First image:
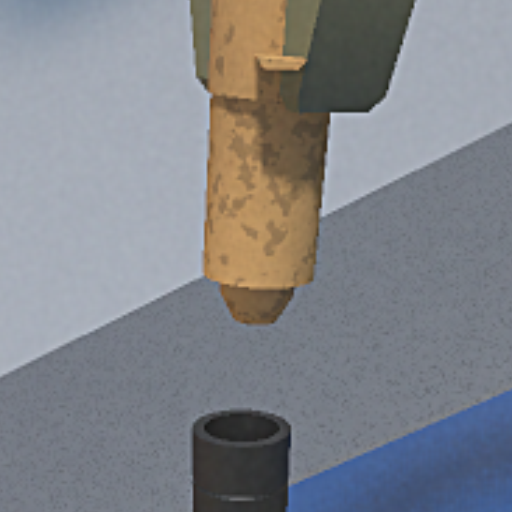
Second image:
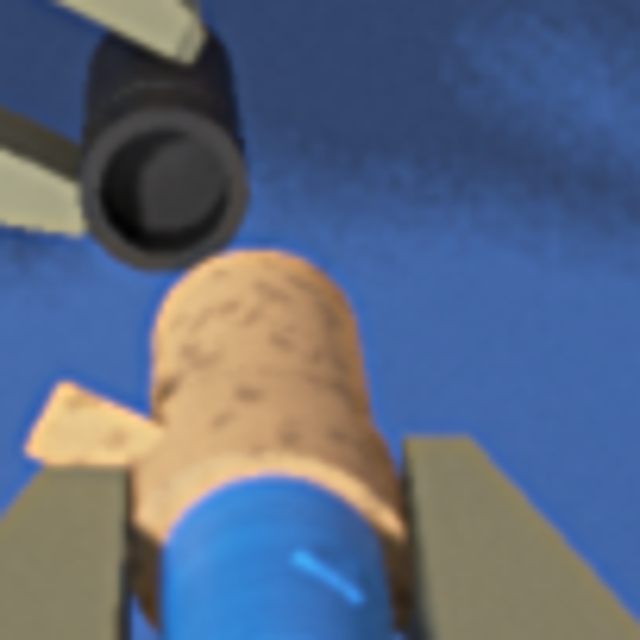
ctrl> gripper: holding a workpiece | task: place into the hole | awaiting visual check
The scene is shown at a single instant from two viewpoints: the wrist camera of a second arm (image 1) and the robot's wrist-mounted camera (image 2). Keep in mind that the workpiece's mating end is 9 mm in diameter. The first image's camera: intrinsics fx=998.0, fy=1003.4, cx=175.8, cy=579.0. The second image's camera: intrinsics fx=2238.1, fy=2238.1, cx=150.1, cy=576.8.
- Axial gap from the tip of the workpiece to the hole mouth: 11.1 mm
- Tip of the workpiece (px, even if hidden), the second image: [253, 313]
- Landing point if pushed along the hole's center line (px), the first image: [252, 405]
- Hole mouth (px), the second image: [164, 192]
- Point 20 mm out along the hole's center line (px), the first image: [245, 258]
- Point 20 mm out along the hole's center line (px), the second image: [167, 293]
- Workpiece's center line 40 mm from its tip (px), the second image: [274, 624]
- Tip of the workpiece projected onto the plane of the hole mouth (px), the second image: [246, 257]
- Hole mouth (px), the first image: [241, 427]
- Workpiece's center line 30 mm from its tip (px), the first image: [275, 40]
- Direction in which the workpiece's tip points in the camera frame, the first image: [-0.03, 0.86, 0.50]
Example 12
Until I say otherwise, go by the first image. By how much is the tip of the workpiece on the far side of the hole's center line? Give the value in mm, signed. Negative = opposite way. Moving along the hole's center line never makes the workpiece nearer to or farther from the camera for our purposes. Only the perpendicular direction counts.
7.5
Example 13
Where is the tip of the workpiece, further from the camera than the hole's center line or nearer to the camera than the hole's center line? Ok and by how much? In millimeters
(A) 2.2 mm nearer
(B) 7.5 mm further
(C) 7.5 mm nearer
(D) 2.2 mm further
B
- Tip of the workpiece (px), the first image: [254, 319]
